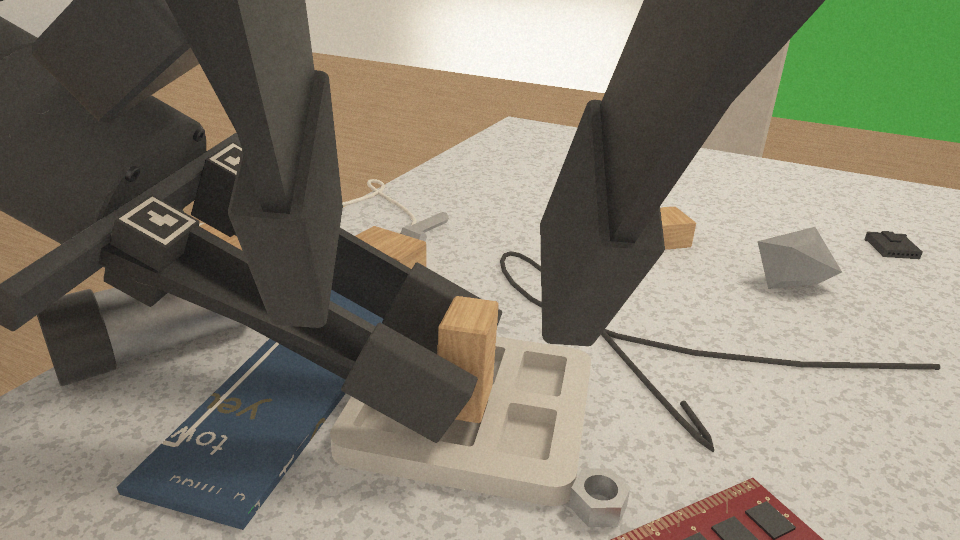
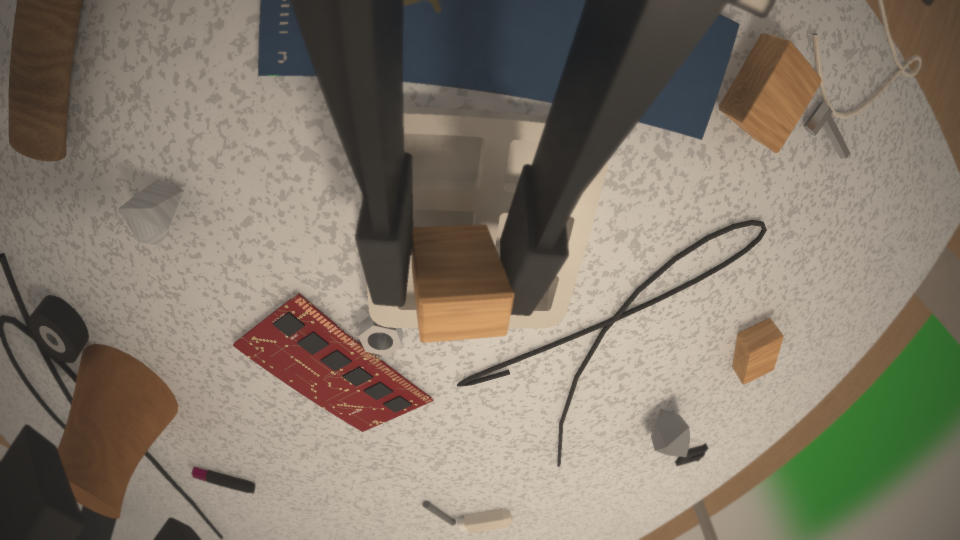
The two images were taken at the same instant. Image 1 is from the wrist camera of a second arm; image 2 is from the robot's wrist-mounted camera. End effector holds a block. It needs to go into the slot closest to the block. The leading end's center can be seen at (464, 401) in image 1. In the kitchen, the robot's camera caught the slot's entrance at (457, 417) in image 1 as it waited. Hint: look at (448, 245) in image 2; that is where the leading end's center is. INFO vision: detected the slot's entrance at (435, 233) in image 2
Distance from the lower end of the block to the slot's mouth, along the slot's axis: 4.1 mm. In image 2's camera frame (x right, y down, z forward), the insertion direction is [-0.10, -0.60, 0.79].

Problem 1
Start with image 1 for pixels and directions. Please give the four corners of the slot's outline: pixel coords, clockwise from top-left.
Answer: (442, 390), (489, 398), (473, 447), (422, 438)
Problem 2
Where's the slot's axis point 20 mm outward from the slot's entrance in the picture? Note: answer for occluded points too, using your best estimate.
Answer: (457, 371)
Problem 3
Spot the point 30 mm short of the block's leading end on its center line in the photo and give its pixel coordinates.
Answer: (469, 326)
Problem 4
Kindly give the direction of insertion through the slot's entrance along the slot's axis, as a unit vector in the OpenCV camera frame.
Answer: [-0.03, 0.88, 0.47]
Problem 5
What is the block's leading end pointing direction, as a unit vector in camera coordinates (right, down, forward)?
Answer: [-0.06, 0.92, 0.39]
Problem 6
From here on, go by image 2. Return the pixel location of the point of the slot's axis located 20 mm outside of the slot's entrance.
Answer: (436, 270)
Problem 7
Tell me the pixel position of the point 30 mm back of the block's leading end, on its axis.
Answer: (463, 307)
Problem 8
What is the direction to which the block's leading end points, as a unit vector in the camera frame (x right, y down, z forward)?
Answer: [-0.19, -0.60, 0.77]
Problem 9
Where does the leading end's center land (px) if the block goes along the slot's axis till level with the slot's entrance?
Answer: (447, 238)
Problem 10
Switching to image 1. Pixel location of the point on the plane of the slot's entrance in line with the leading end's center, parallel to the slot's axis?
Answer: (464, 410)
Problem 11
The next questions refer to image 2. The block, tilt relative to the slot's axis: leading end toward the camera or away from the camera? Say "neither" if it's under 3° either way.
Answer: neither
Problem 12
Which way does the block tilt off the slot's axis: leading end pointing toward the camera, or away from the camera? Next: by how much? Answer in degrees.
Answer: Toward, 1°
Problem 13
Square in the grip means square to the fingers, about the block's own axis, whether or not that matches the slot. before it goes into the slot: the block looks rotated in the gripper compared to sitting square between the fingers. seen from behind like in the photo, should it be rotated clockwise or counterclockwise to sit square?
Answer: clockwise
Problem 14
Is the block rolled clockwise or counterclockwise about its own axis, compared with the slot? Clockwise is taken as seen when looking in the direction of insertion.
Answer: Counterclockwise
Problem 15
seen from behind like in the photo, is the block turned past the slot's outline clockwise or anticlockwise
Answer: anticlockwise
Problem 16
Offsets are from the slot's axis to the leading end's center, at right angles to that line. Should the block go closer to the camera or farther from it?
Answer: Closer
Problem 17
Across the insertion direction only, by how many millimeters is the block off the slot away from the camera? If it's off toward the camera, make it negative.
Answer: +2 mm
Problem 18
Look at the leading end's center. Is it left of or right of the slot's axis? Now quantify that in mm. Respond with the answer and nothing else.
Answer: Right, 4 mm
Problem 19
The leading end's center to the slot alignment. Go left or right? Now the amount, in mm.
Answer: Left, 4 mm
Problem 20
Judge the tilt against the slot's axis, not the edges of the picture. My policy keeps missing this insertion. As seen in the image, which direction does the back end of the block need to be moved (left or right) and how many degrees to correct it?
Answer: Left, 5 degrees
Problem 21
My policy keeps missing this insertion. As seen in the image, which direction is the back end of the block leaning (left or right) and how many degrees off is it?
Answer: Right, 5 degrees
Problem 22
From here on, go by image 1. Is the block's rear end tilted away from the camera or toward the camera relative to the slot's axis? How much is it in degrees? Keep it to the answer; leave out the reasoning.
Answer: Away, 5°
